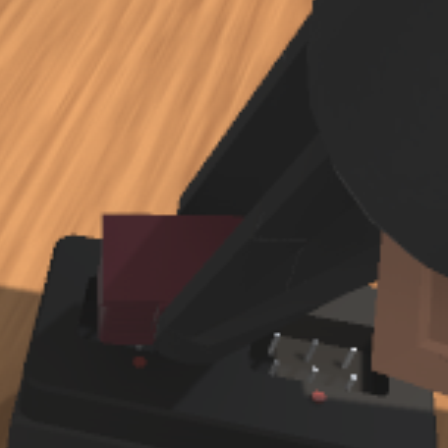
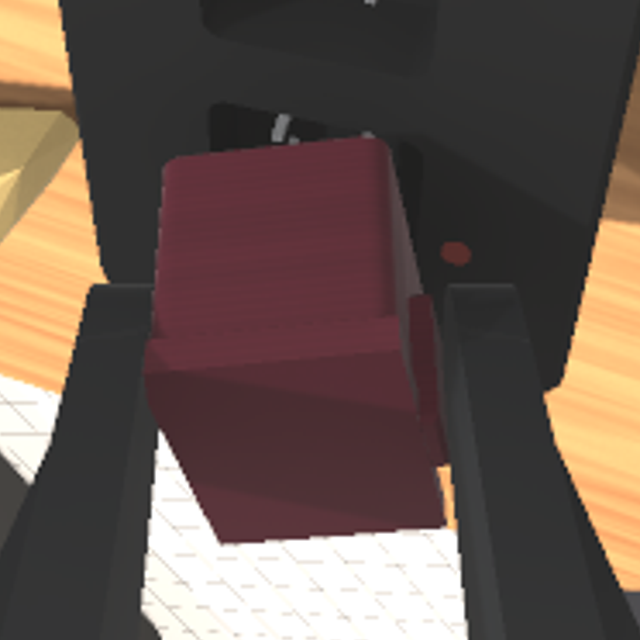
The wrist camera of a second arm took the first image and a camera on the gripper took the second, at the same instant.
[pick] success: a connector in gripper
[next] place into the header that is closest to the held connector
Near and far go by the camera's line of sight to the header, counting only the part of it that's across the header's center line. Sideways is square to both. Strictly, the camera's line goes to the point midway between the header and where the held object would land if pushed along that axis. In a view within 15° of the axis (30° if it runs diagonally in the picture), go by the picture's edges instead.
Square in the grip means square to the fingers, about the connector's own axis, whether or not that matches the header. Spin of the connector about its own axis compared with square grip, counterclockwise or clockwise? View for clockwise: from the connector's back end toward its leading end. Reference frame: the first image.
Counterclockwise
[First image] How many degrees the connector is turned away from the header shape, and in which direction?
10° counterclockwise
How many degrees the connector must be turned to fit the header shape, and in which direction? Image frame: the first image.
10° clockwise
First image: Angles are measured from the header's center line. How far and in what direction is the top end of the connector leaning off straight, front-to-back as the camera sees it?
15° toward the camera
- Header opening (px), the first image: (146, 317)
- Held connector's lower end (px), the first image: (163, 306)
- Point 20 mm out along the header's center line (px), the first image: (172, 226)
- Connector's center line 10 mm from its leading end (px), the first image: (173, 275)
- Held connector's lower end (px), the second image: (301, 237)
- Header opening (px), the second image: (313, 217)
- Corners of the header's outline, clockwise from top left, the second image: (206, 98), (425, 145), (408, 324), (218, 279)
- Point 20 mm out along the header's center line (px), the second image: (228, 488)
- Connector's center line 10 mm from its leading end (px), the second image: (301, 375)
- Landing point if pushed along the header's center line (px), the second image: (313, 199)
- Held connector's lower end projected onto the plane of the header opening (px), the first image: (159, 319)
